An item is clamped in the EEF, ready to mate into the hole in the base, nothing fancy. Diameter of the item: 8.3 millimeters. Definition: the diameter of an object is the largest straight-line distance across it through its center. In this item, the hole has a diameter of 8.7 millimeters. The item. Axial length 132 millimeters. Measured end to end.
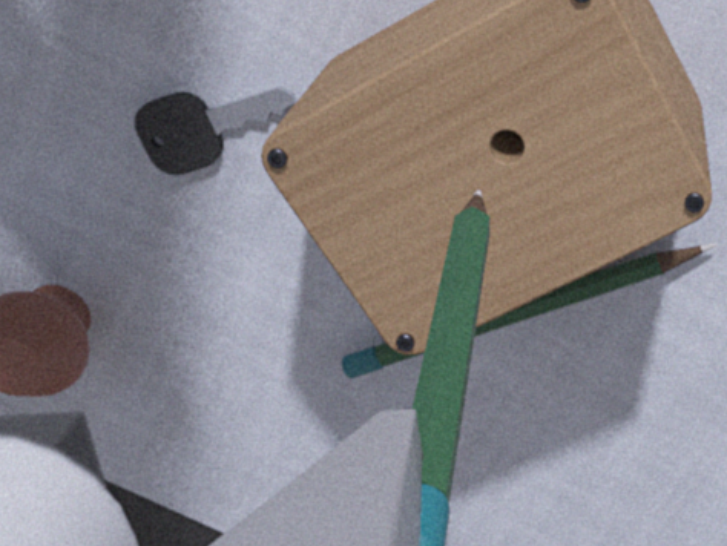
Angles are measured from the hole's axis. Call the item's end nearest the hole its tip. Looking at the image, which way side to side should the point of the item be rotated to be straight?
Right
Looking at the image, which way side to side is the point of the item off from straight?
Left
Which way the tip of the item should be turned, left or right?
It should be turned to the right.
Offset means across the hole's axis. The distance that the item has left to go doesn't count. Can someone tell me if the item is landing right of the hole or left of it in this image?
It's landing left of it.
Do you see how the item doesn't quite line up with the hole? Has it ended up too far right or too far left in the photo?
It's ended up too far left.
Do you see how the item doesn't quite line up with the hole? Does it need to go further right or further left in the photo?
It needs to go further right.
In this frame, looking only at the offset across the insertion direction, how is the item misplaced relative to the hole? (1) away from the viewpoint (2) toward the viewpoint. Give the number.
2
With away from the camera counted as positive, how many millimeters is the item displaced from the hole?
-2.5 mm
